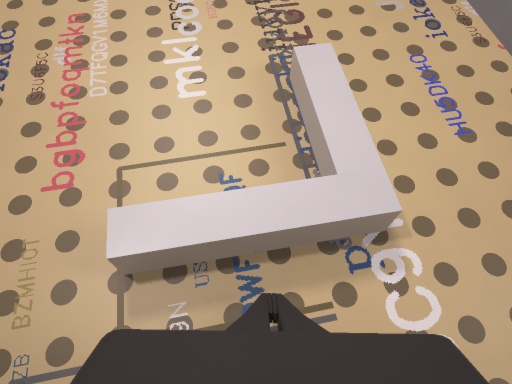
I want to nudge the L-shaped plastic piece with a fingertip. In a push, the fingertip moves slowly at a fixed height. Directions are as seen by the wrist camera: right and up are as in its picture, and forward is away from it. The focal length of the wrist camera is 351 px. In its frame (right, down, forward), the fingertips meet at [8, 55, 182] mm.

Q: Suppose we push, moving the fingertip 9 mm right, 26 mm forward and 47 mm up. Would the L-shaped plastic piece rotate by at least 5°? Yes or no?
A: No
